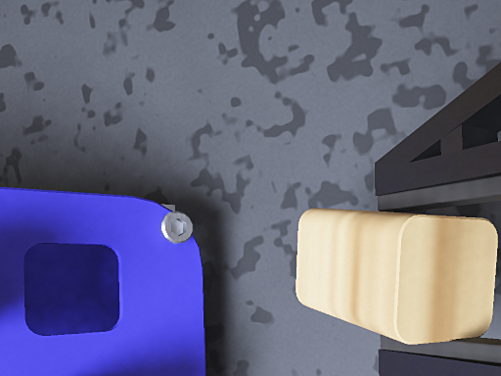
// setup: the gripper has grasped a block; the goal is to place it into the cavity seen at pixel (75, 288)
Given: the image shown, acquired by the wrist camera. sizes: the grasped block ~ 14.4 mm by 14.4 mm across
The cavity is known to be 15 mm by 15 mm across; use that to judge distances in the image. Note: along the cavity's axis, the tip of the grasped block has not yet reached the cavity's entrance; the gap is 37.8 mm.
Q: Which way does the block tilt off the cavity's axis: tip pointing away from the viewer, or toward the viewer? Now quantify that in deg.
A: away, 9 degrees

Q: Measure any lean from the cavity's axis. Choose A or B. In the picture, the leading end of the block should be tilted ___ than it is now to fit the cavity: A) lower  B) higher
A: A

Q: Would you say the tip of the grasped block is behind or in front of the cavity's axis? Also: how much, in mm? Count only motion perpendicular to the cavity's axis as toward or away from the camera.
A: behind, 27 mm

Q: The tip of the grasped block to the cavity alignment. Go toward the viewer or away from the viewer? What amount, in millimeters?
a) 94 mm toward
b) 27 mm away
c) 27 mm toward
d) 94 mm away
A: c

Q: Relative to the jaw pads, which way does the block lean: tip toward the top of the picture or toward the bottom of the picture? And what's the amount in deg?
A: up, 7 degrees

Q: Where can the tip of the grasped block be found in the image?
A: [340, 257]

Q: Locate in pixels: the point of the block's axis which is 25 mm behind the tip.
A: [444, 278]

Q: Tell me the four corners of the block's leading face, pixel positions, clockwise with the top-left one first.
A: [298, 206], [384, 211], [379, 303], [294, 307]

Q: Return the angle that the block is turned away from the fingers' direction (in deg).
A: 11 degrees

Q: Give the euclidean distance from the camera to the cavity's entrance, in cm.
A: 11.5 cm

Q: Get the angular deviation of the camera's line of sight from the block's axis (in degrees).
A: 29 degrees

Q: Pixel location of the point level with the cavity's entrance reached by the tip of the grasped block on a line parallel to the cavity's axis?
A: [224, 269]

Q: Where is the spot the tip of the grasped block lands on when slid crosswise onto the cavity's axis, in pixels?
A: [163, 281]

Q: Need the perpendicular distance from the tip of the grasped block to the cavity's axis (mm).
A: 27 mm
